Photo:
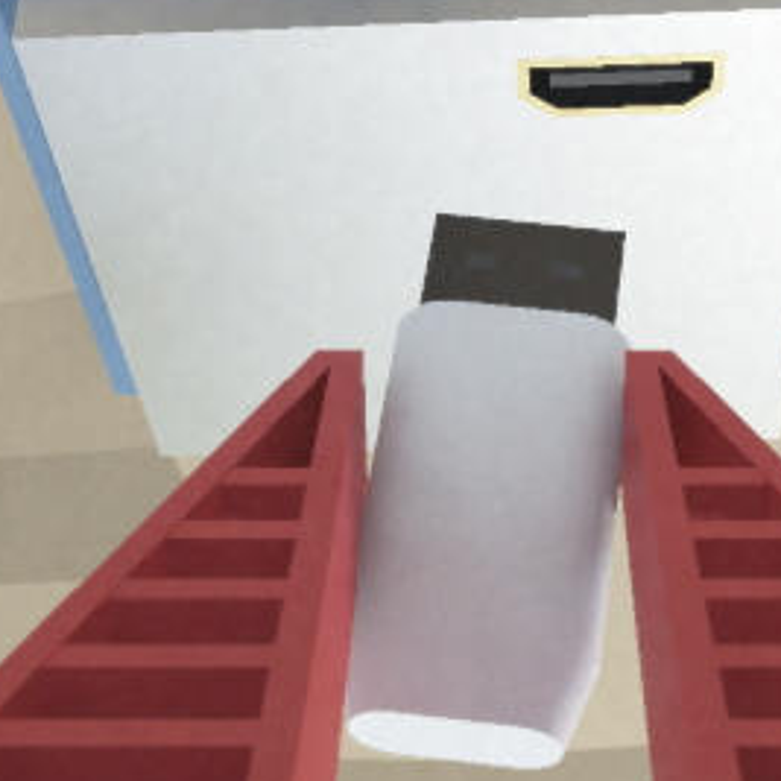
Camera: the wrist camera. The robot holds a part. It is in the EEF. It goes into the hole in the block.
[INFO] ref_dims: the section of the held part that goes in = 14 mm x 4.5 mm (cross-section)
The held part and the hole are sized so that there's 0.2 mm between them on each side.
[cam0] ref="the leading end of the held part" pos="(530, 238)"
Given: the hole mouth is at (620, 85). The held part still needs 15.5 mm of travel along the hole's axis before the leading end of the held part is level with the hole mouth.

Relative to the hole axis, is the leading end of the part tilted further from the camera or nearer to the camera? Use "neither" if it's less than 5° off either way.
neither

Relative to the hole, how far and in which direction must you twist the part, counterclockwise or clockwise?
Twist it 3° counterclockwise.

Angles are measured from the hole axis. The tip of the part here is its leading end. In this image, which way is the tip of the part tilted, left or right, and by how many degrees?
Right, 7 degrees

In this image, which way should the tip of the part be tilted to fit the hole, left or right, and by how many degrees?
Left, 7 degrees

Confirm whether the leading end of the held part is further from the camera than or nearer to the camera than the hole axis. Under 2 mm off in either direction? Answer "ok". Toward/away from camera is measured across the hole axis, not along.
ok
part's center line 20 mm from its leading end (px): (496, 466)
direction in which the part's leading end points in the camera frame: [0.13, -0.84, 0.52]
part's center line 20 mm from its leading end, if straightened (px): (533, 466)
